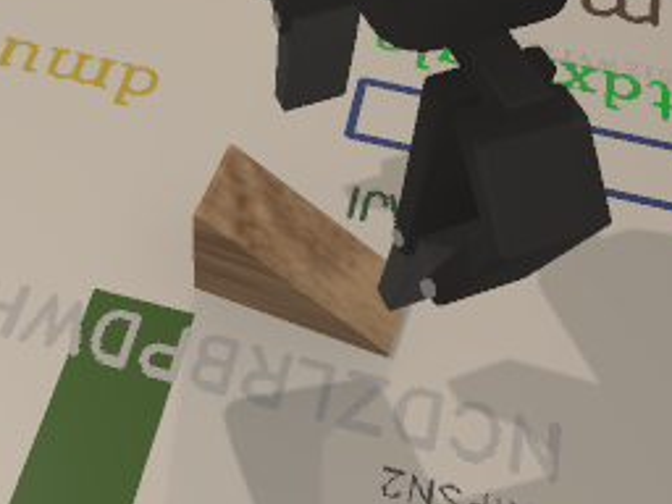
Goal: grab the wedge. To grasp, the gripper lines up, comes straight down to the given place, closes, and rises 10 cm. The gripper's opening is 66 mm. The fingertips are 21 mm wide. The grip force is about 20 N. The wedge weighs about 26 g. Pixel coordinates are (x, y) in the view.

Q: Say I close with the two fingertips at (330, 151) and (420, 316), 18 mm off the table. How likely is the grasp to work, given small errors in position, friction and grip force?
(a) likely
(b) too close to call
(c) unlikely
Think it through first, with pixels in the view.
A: Way in: clear.
The fingers overlap it by 2 mm from their tips.
They meet a corner or a slope.
That's too steep for friction to hold.
Answer: c
